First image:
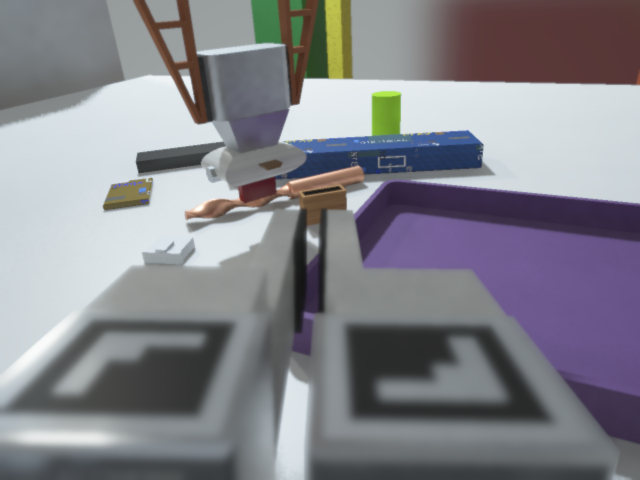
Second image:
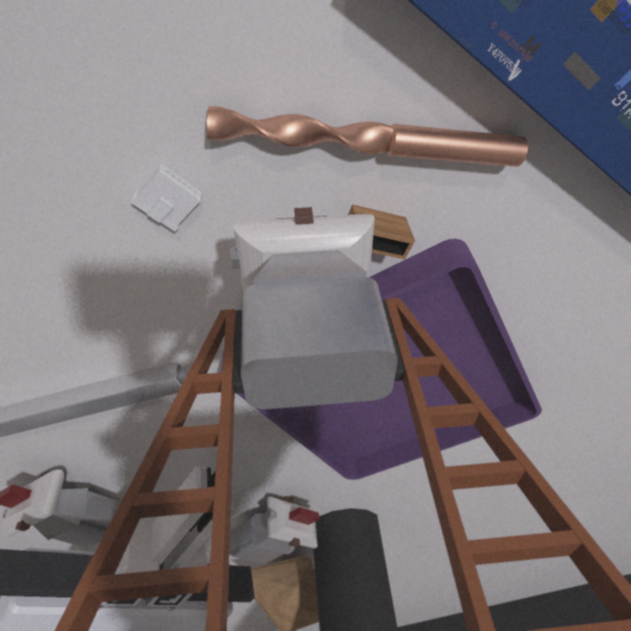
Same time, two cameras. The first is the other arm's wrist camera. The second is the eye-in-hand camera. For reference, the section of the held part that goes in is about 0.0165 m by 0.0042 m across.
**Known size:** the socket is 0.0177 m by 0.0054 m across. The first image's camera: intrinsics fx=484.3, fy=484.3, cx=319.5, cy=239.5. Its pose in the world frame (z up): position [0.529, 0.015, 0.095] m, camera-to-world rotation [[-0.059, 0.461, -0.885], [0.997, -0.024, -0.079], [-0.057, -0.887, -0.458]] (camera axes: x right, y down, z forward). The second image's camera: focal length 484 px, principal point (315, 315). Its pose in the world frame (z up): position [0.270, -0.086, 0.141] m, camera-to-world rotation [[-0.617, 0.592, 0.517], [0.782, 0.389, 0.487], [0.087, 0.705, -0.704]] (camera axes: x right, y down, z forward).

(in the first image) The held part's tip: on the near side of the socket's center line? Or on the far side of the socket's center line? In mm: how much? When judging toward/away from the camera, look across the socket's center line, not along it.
Near side, 3.9 mm
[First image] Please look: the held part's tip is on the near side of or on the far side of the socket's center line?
Near side
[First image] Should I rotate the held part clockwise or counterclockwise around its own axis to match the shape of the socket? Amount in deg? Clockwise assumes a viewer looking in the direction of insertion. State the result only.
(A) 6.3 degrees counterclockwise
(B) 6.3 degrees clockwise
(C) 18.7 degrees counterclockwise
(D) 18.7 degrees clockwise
D
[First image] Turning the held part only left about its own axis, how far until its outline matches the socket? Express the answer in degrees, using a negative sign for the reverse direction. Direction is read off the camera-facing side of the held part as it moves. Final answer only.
18.7
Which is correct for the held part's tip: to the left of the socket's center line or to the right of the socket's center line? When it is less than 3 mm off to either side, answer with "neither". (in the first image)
Left
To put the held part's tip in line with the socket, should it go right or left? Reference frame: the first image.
Right
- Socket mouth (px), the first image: (322, 190)
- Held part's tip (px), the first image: (258, 197)
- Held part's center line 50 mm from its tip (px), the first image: (243, 79)
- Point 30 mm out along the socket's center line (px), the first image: (318, 124)
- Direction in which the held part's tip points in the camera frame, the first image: [0.06, 0.89, 0.46]
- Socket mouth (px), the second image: (382, 244)
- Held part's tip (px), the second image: (301, 222)
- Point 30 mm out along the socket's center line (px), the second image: (401, 307)
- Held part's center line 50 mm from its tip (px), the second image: (315, 343)
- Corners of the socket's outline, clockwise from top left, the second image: (360, 232), (410, 243), (403, 255), (354, 245)
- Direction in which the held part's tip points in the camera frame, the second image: [-0.09, -0.71, 0.70]
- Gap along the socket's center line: 1.0 mm
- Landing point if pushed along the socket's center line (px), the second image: (301, 220)
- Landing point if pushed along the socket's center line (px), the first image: (258, 199)
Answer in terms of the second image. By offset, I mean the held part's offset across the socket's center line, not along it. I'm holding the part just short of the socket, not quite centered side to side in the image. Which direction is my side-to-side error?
Leftward.
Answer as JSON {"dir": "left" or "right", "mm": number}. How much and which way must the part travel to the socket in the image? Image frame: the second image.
{"dir": "right", "mm": 23.7}
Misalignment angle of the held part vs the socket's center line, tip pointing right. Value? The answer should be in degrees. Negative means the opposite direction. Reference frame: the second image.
0.0
